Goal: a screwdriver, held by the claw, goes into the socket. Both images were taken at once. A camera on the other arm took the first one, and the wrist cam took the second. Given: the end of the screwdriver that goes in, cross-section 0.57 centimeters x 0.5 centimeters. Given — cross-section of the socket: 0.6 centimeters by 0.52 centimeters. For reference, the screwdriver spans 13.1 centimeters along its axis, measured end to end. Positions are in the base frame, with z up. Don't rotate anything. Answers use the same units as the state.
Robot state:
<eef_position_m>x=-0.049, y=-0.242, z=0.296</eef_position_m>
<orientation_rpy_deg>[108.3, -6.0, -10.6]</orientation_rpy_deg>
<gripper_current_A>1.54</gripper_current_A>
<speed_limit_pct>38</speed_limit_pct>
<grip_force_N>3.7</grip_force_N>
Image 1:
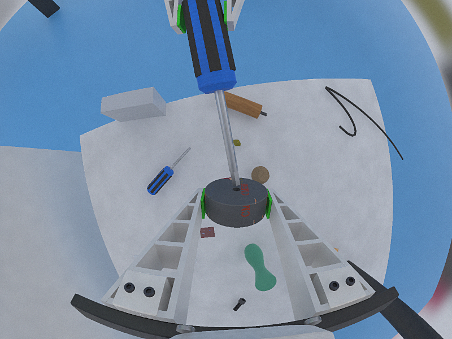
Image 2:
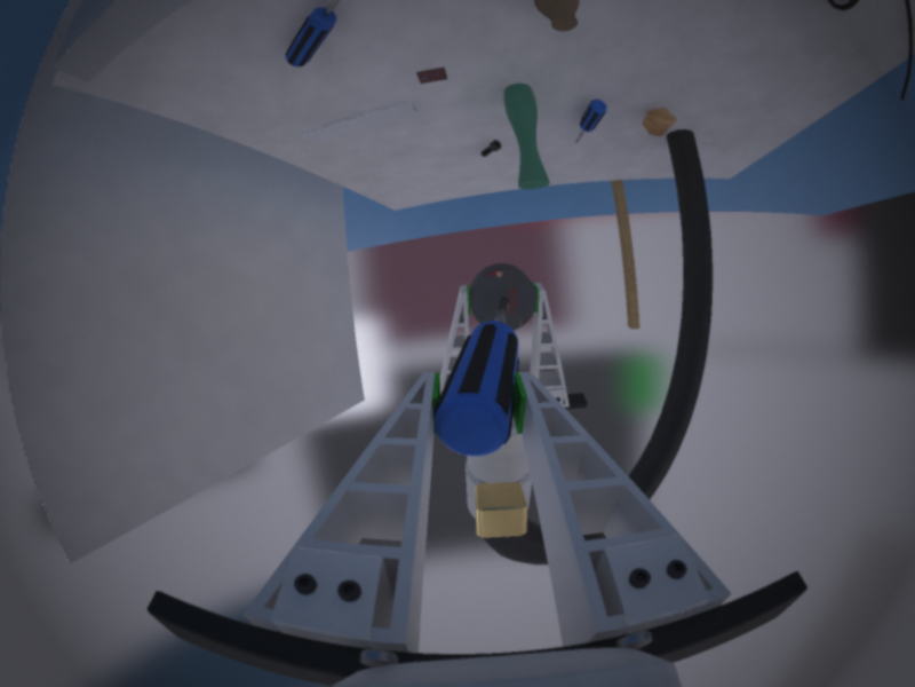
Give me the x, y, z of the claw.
x=-0.049, y=-0.242, z=0.296
